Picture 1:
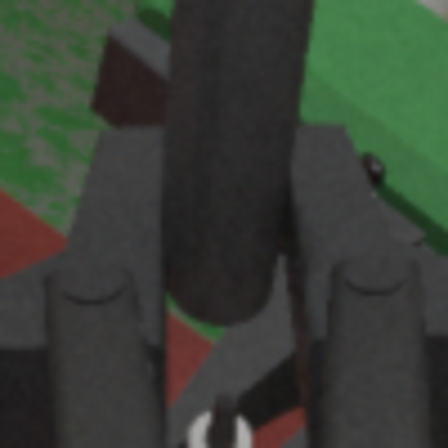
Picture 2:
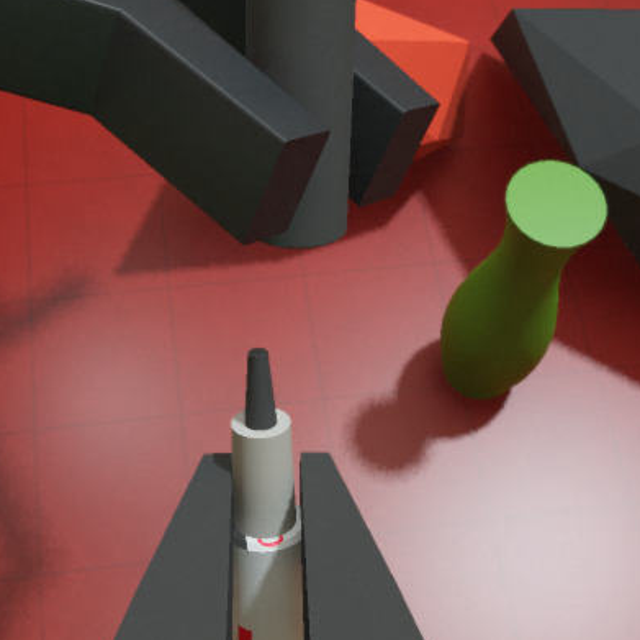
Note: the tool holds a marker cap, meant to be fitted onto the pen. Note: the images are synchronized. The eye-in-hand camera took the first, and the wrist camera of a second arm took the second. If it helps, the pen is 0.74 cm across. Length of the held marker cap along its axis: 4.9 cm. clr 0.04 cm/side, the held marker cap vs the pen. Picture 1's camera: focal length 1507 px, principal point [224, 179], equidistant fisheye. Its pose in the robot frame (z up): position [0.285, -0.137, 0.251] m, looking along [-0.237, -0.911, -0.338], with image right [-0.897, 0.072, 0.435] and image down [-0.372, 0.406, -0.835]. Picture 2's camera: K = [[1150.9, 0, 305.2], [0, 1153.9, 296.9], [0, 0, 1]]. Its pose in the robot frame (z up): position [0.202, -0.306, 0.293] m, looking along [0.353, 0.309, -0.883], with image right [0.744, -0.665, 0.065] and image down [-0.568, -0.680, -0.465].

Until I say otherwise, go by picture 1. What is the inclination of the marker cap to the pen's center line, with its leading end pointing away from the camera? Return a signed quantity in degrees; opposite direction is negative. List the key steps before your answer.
If it were straight, the marker cap would be seen about 33° from end-on
It's seen about 35° from end-on
Its rear end leans 35 - 33 = 2° away from the camera, so its leading end points towards the camera
Final answer: -2

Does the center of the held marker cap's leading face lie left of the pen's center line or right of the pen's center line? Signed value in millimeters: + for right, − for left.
-2.3

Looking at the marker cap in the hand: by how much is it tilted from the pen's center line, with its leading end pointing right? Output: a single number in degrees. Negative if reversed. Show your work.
Leading end at [219, 284]
30 mm back along its center line: [241, 70]
If it were straight, that would be at [246, 83]
The difference has a component of 6.5 px left
At about 12.39 px/mm, that's 6.5 / 12.39 = 0.5 mm
Its rear end leans asin(0.5 / 30) = 1° that way, so its leading end points right
Final answer: 1

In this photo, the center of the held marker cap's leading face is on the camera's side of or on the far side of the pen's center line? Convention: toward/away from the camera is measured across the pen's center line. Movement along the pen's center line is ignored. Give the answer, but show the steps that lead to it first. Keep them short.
Picture 1: leading end at [219, 284], pen at [226, 400]
Picture 2: leading end at [296, 229], pen at [257, 352]
Let g be the gap along the axis, d the offset away from picture 1's camera, and s the offset to the right in picture 1
s ≈ -2.3 mm
In picture 1 it looks 11.0 mm out along the axis: 0.48 g + 0.88 d + 0.01 s = 11.0
In picture 2 it looks 12.3 mm out along the axis: 0.88 g - 0.38 d - 0.28 s = 12.3
Solving: g = 15.1 mm, d = 4.3 mm
Final answer: far side

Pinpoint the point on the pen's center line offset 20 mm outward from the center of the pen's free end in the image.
[242, 298]

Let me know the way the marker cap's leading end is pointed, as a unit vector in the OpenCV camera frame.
[-0.06, 0.63, 0.77]

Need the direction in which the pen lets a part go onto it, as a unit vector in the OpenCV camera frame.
[-0.07, 0.59, 0.80]

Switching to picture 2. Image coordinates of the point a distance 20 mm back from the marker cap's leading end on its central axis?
[300, 33]

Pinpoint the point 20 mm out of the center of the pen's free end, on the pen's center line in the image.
[250, 178]

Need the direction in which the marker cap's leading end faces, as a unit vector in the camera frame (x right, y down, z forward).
[-0.02, 0.89, 0.45]

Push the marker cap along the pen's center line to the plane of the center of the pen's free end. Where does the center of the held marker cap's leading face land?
[299, 360]

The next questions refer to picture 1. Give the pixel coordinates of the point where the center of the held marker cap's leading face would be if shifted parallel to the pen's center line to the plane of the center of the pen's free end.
[209, 361]

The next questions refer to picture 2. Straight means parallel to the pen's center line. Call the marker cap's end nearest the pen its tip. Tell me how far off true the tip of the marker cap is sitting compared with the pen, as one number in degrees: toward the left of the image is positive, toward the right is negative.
2°
